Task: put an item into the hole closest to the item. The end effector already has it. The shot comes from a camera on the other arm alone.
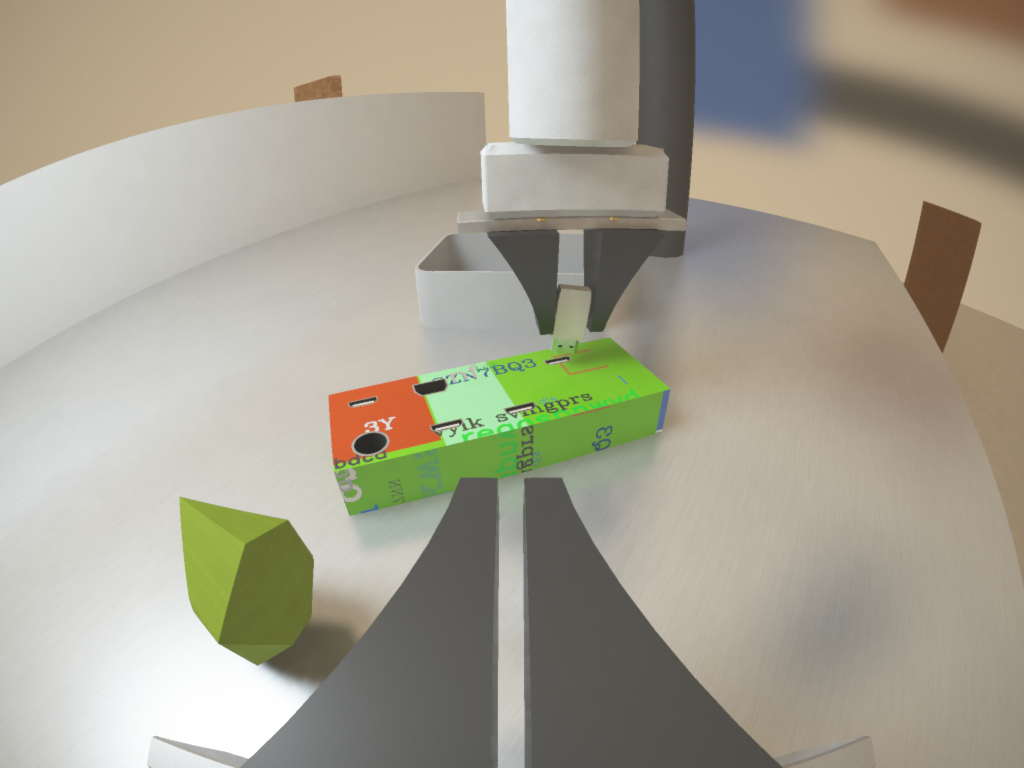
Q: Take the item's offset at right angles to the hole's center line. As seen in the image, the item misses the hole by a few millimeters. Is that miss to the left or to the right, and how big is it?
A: To the right, 3 mm
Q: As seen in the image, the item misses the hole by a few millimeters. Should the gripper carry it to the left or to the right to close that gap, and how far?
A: To the left, 3 mm
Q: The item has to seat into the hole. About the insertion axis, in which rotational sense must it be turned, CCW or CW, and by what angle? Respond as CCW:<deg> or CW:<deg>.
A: CCW:15
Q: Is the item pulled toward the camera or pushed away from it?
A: pulled
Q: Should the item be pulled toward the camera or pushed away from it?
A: pushed
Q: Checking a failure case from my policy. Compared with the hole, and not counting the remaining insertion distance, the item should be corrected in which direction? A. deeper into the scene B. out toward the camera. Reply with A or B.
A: A
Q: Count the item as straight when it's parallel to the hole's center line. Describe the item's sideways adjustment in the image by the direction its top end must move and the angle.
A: Left, 7°
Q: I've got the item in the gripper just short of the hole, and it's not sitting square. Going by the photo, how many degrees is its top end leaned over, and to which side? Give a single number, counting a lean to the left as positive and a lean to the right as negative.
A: -7°
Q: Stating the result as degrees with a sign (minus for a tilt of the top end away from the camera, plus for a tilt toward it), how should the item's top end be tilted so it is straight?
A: +3°
